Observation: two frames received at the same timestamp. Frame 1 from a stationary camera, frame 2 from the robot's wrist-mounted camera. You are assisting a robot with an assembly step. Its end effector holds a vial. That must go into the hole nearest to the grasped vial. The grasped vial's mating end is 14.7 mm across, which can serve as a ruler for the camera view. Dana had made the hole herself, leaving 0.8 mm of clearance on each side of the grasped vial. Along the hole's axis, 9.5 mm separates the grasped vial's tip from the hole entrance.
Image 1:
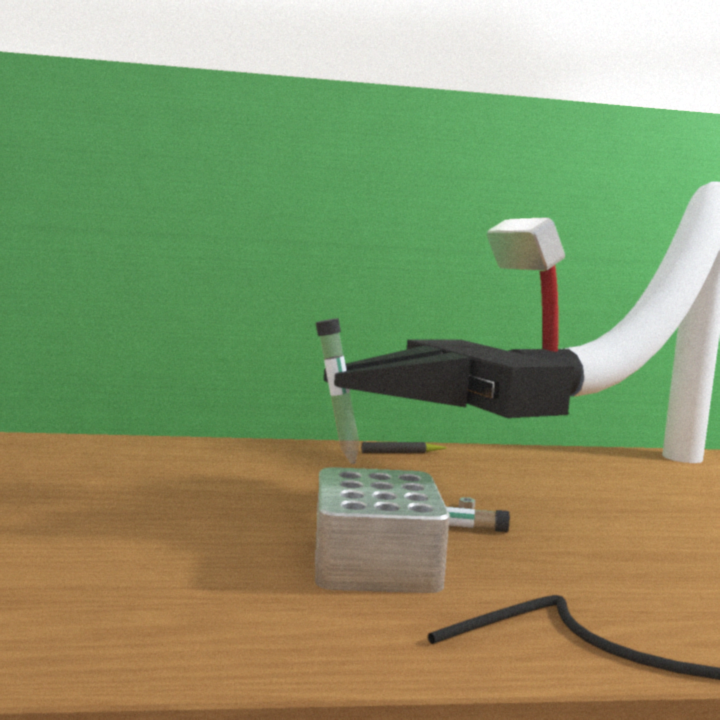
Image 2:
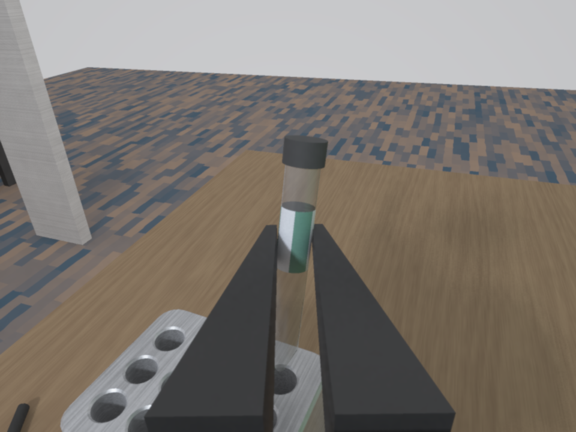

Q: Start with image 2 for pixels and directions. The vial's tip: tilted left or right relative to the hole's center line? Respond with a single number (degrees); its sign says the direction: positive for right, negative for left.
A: -8
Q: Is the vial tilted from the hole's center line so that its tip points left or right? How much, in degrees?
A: 8° left
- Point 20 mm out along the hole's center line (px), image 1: x=351, y=449
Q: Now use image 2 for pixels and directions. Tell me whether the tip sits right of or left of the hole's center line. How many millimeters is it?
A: 0 mm
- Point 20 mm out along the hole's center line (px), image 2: x=279, y=350
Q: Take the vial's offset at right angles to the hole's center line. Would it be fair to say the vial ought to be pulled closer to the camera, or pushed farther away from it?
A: pushed
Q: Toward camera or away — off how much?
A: 2 mm toward the camera.
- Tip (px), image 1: x=353, y=462
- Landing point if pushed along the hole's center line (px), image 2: x=280, y=382
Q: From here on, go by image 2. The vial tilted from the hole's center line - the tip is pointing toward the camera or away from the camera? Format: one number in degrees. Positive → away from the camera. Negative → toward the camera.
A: -11
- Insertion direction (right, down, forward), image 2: [0.03, 0.87, 0.50]
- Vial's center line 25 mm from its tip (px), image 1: x=347, y=431
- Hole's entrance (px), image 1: x=350, y=475
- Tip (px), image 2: x=279, y=369
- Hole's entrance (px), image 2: x=280, y=379
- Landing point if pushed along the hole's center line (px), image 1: x=352, y=474
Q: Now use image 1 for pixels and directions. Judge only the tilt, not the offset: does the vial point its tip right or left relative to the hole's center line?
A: Right
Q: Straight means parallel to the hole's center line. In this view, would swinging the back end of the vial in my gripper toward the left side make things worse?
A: Yes
